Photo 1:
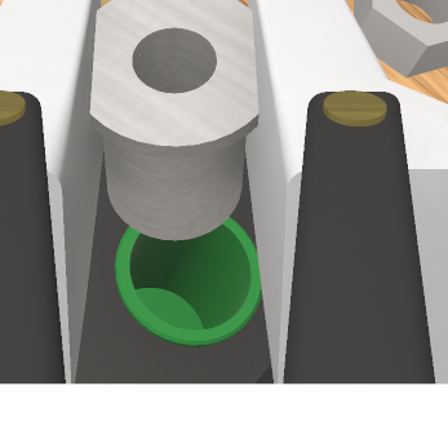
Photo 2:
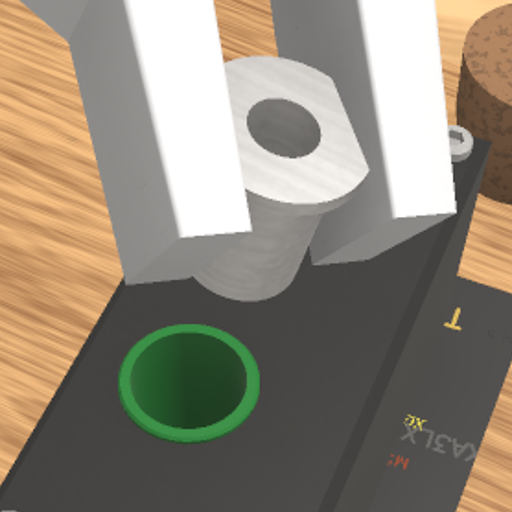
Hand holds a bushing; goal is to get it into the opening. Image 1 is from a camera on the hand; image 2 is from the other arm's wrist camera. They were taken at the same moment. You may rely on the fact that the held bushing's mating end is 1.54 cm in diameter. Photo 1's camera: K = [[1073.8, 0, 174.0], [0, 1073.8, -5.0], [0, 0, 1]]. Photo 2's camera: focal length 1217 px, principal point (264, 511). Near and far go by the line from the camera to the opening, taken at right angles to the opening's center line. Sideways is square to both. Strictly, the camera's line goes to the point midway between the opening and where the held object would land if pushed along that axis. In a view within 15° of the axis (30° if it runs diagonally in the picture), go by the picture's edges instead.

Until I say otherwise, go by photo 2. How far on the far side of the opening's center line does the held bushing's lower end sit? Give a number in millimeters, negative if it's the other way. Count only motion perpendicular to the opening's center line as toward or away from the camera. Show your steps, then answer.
Photo 2: lower end at (238, 249), opening at (188, 379)
Photo 1: lower end at (174, 180), opening at (190, 268)
Let g be the gap along the axis, d the offset away from photo 2's camera, and s the offset to the right in photo 2
s ≈ 6.8 mm
In photo 2 it looks 15.8 mm out along the axis: 0.57 g + 0.82 d - 0.03 s = 15.8
In photo 1 it looks 7.6 mm out along the axis: 0.43 g - 0.89 d - 0.16 s = 7.6
Solving: g = 24.8 mm, d = 2.2 mm
So: +2.2

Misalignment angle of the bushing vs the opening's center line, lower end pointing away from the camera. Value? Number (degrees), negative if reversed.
+2

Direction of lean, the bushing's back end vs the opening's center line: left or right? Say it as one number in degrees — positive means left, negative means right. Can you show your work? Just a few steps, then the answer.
Lower end at (238, 249)
20 mm back along its center line: (280, 137)
If it were straight, that would be at (240, 128)
The difference has a component of 39.4 px right
At about 9.08 px/mm, that's 39.4 / 9.08 = 4.3 mm
Its back end leans asin(4.3 / 20) = 12° that way, so its lower end points left
So: -12

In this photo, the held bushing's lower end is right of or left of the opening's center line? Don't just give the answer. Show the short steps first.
Lower end at (238, 249), opening at (188, 379)
Gap along the axis ≈ 24.8 mm
Pushed straight in, it lands at (236, 365)
Its miss has a component of 48.2 px right
Scale that way ≈ 7.06 px/mm
Offset = 48.2 / 7.06 = 6.8 mm
So: right
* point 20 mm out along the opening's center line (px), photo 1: (226, 202)
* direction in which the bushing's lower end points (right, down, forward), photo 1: [0.00, 0.68, 0.73]
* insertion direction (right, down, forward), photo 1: [-0.20, 0.59, 0.78]
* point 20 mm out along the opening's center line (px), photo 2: (184, 289)
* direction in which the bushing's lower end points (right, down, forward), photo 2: [-0.25, 0.43, 0.87]
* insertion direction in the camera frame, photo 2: [-0.03, 0.48, 0.88]
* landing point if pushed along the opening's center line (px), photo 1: (137, 266)
